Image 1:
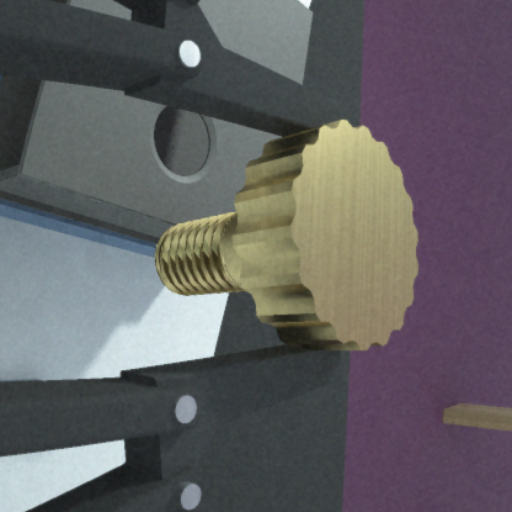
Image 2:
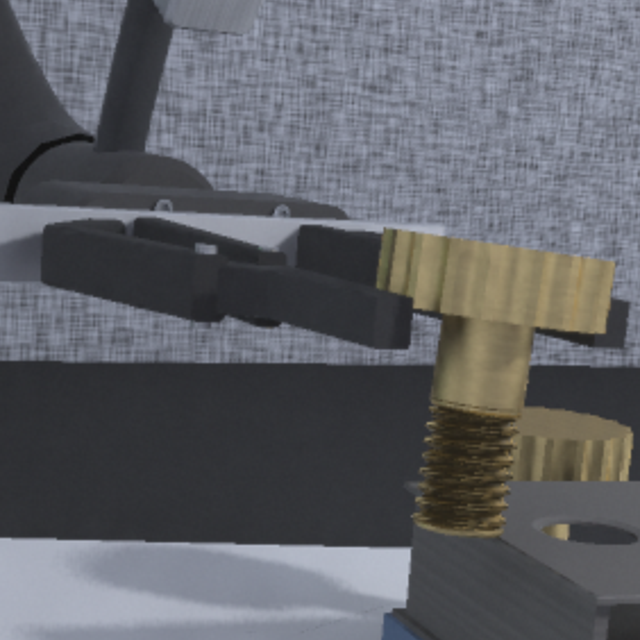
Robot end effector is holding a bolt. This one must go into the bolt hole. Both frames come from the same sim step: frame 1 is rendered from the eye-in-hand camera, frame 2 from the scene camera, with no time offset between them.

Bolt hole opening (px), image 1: (185, 138)
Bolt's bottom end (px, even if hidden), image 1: (181, 260)
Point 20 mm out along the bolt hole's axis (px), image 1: (235, 127)
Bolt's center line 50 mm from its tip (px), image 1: (328, 238)
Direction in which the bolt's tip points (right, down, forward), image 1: [-0.81, 0.08, 0.58]
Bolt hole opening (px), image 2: (589, 529)
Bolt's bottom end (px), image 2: (457, 528)
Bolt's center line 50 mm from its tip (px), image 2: (493, 290)
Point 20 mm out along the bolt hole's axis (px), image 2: (599, 440)
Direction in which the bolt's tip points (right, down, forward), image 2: [-0.15, 0.98, 0.12]
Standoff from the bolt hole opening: 1.9 mm
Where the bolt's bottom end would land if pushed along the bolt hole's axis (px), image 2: (456, 537)
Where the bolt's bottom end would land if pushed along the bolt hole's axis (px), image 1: (176, 260)
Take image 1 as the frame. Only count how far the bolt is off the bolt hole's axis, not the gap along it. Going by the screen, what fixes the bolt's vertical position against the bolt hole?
Bring it higher
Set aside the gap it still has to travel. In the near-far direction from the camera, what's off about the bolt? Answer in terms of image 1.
It's too near the camera.
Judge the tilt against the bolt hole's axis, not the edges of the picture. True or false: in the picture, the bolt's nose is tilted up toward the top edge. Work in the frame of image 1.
False
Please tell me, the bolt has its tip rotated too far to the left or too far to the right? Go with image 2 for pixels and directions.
Too far to the left.
